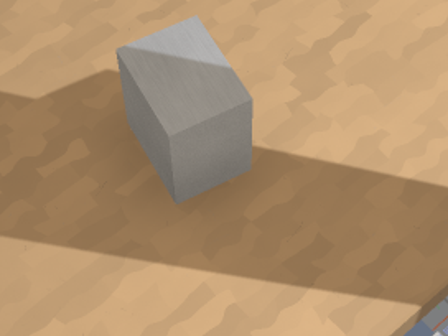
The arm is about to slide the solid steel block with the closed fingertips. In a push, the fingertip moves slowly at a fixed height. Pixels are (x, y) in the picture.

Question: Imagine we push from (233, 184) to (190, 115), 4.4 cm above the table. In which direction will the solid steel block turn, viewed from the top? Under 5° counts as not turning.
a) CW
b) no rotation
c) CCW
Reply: b
